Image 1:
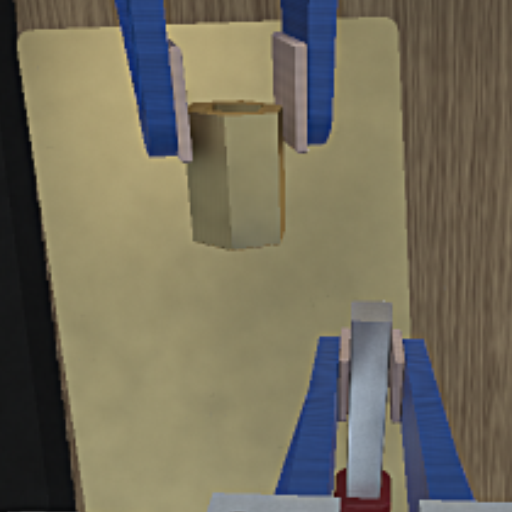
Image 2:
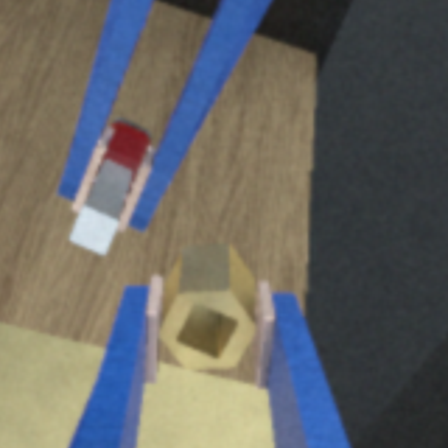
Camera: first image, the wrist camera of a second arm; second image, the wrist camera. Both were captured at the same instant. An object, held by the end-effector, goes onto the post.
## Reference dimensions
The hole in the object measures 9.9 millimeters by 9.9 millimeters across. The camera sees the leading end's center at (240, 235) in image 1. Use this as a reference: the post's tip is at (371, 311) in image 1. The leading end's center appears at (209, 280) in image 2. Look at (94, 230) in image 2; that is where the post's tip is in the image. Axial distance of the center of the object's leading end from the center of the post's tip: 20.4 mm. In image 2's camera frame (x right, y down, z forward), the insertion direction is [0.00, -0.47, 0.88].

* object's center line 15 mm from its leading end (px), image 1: (236, 159)
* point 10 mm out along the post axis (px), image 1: (373, 271)
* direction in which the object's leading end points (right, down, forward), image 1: [-0.02, 0.85, 0.53]
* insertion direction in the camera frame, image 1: [-0.01, 0.79, 0.61]
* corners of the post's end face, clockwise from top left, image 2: (82, 205), (119, 221), (104, 255), (69, 240)
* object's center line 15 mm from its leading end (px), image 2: (208, 310)
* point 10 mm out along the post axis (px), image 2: (89, 242)
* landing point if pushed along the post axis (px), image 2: (208, 252)
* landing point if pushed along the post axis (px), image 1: (247, 322)

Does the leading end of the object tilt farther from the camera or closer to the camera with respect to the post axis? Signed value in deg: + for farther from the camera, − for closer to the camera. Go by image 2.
-5

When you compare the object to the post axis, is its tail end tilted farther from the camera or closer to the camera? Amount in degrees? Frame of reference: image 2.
5° farther

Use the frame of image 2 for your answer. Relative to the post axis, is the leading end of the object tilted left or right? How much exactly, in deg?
2° right
